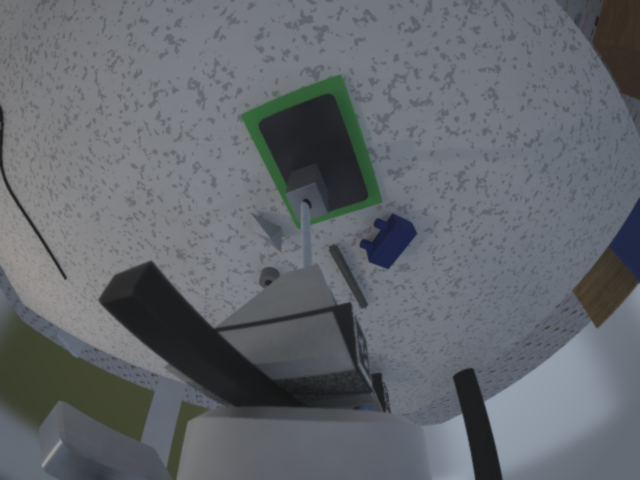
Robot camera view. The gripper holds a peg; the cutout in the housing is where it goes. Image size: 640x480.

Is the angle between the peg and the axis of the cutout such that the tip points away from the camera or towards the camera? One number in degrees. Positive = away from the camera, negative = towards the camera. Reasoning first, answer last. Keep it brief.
Tip at (305, 206)
30 mm back along its center line: (306, 245)
If it were straight, that would be at (302, 238)
The difference has a component of 7.5 px away from the camera
At about 1.68 px/mm, that's 7.5 / 1.68 = 4.5 mm
Its back end leans asin(4.5 / 30) = 9° that way, so its tip points towards the camera
So: -9
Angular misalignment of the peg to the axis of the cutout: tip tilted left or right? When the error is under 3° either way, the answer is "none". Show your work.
Tip at (305, 206)
30 mm back along its center line: (306, 245)
If it were straight, that would be at (302, 238)
The difference has a component of 5.1 px right
At about 2.11 px/mm, that's 5.1 / 2.11 = 2.4 mm
Its back end leans asin(2.4 / 30) = 5° that way, so its tip points left
So: left
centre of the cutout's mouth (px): (307, 204)
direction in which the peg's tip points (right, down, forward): [-0.06, -0.71, 0.70]
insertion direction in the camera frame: [0.00, -0.60, 0.80]
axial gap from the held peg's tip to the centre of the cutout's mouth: 2.3 mm
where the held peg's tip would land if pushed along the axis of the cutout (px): (305, 204)
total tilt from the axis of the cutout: 10°
